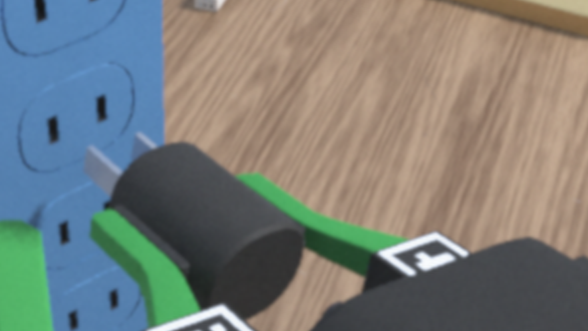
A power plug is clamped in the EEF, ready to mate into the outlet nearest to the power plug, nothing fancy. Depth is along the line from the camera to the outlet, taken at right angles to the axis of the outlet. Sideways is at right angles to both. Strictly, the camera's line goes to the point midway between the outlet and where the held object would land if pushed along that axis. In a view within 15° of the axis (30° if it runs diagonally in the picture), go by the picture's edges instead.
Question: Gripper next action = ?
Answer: Turn the power plug 12.8 deg counterclockwise, as seen from its rear end. Shift the power plug 1.3 mm to the near side. Then slide it straight in.

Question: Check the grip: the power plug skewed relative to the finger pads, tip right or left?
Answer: left

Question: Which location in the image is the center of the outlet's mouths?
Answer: (77, 119)

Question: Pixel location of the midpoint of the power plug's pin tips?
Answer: (111, 151)

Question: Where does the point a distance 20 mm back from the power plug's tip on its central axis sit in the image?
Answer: (168, 201)

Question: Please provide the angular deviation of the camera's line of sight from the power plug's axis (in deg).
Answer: 50.2

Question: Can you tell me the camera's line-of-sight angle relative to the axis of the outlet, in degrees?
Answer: 46.7

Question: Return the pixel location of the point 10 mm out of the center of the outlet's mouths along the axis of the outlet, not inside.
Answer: (102, 142)

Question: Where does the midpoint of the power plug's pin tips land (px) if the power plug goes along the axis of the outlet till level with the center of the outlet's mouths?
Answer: (80, 122)

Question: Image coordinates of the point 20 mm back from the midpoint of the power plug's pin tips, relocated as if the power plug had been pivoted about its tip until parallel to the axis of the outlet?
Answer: (166, 202)

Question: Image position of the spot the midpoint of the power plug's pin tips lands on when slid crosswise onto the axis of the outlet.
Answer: (108, 147)
